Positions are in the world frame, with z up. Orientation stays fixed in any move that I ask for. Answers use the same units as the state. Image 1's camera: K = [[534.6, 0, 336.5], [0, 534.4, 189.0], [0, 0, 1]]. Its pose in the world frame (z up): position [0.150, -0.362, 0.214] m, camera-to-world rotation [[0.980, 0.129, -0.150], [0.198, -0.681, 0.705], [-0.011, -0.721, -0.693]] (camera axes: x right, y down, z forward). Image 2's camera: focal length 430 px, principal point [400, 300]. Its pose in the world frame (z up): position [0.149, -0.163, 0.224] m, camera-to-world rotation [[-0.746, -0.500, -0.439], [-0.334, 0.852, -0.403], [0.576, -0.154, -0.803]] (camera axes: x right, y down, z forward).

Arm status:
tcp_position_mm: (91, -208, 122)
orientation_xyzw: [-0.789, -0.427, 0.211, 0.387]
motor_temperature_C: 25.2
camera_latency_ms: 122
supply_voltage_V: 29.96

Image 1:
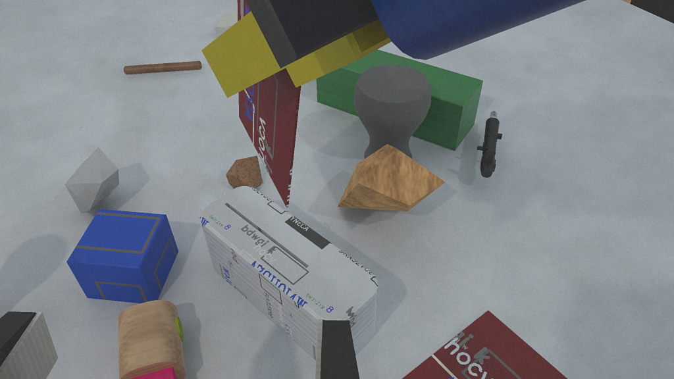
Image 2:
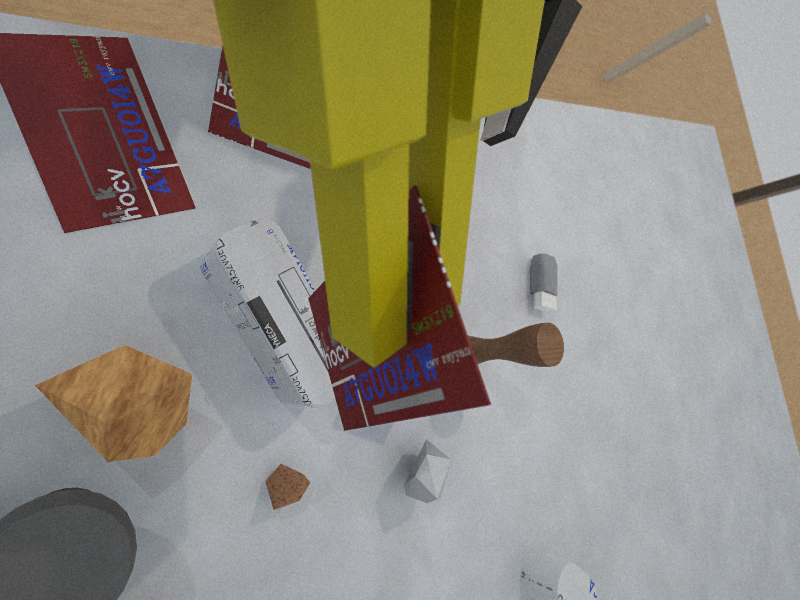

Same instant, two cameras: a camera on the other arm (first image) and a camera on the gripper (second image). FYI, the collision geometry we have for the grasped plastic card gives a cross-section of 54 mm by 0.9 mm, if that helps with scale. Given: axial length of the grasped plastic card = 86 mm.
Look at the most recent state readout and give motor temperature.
25.2 C
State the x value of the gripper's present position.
91
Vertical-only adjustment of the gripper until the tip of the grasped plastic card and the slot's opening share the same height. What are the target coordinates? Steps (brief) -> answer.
Now at (91, -208, 122)
Move by (0, 0, -30)
x: 91 + 0 = 91
y: -208 + 0 = -208
z: 122 - 30 = 92
Answer: (91, -208, 92)
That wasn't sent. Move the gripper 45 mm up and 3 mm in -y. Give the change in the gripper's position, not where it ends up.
(0, -3, 45)
